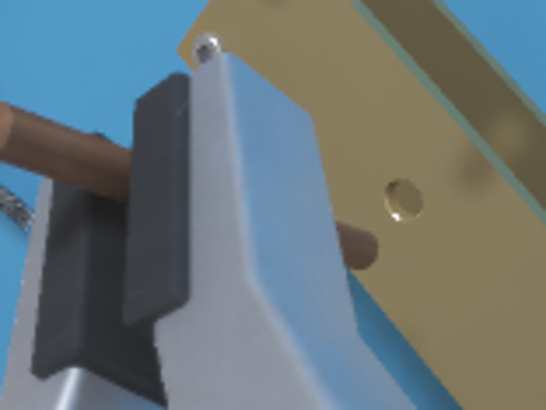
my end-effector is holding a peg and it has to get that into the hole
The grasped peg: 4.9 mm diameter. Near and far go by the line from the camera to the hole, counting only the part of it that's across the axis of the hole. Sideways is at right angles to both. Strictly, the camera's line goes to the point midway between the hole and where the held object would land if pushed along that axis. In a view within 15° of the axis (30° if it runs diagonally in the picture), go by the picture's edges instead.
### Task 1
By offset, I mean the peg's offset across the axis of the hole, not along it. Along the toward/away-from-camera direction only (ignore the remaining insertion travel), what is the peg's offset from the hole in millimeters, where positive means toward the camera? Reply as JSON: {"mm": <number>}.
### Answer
{"mm": 1}
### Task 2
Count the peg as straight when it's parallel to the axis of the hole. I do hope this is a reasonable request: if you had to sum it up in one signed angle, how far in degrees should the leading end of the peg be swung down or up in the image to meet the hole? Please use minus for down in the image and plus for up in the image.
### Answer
+26°
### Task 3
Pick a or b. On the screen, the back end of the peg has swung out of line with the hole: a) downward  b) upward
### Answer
b
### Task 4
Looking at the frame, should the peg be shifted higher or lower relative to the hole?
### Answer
Higher
